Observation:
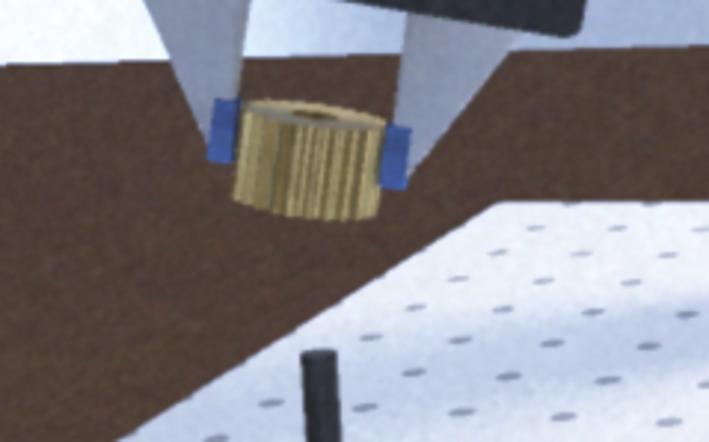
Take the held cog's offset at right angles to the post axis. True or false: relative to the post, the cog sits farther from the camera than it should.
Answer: False

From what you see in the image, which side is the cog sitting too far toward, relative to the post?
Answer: The left

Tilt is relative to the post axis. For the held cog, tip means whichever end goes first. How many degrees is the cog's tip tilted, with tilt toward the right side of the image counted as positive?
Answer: -11°

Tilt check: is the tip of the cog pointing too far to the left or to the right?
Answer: left
